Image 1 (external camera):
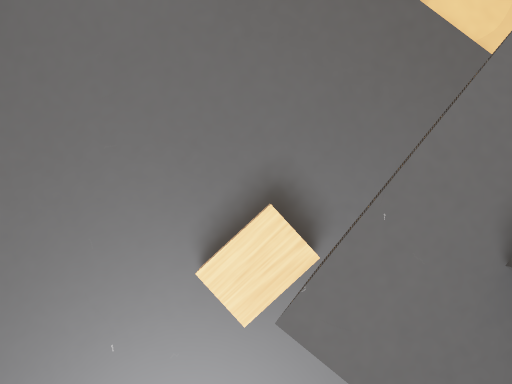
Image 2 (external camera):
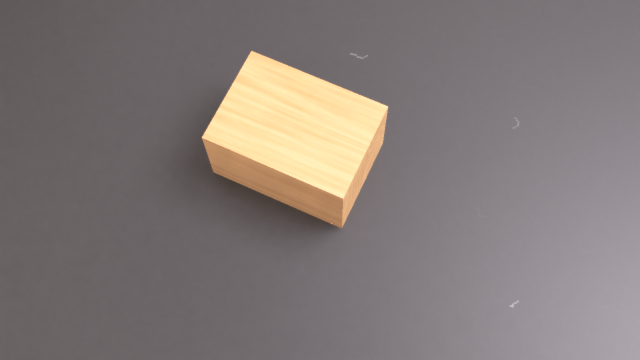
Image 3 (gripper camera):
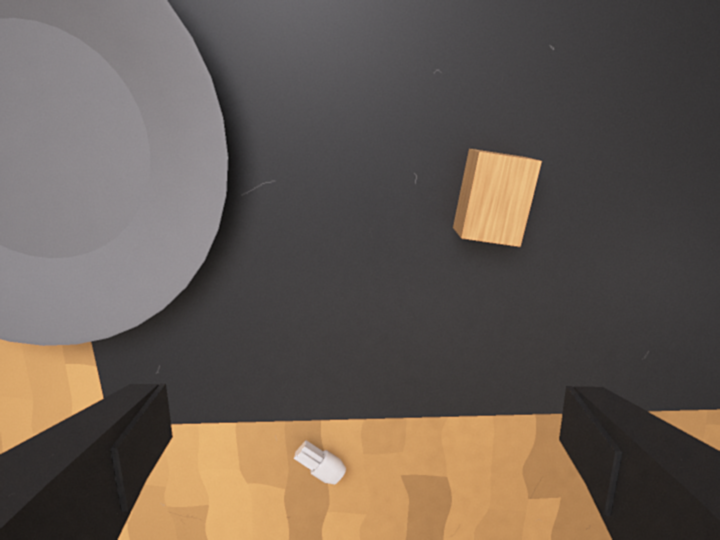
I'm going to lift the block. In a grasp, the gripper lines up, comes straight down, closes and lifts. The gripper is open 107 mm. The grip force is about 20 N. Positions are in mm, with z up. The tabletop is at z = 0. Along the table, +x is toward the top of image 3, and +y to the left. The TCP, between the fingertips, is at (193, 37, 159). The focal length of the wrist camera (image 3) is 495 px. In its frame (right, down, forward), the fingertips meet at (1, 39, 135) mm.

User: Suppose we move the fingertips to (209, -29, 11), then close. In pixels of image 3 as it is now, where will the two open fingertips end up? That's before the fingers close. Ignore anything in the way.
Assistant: (387, 234) and (583, 235)

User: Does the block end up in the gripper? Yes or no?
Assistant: Yes

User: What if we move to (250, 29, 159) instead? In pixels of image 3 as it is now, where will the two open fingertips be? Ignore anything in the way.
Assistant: (174, 206) and (621, 207)

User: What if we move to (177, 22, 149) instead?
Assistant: (237, 438) and (592, 440)
